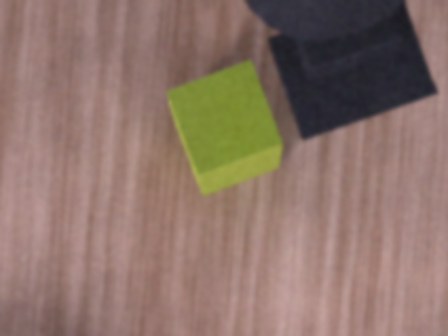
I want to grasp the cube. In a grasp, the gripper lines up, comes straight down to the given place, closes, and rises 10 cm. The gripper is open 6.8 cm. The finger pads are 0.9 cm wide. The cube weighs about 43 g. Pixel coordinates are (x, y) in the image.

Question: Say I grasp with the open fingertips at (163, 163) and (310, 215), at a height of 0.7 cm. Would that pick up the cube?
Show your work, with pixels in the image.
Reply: Way in: clear.
The fingers overlap it by 2.9 cm from their tips.
They meet a corner or a slope.
That's too steep for friction to hold.
Answer: No.
